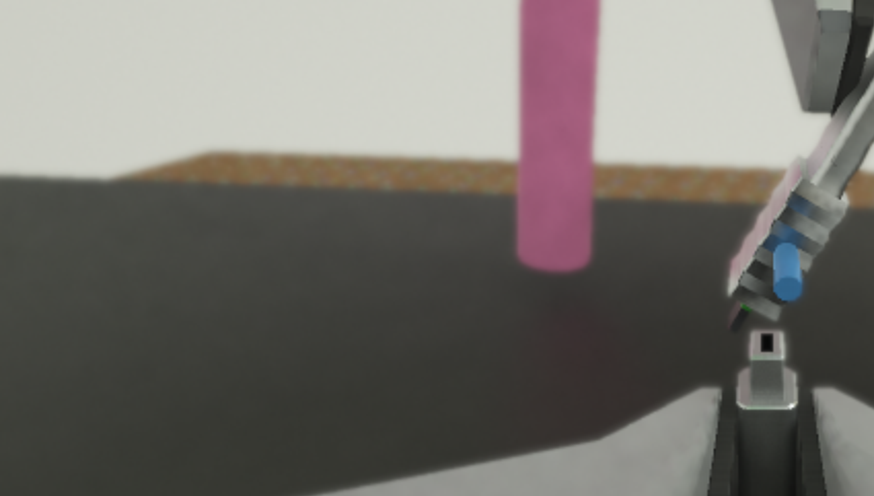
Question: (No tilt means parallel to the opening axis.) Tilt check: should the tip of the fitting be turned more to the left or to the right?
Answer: right
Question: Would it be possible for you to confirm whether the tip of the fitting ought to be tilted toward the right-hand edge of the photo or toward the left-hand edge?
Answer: It ought to be tilted toward the right-hand edge.
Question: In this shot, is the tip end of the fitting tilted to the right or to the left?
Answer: It's tilted to the left.
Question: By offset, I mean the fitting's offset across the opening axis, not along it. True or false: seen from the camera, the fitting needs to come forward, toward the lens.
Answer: False
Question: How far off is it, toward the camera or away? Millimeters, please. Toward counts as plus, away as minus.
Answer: +1.5 mm
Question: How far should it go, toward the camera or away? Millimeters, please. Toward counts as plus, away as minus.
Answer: -1.5 mm
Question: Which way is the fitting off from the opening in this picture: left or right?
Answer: left
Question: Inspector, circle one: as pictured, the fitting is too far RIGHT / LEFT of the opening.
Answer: Left
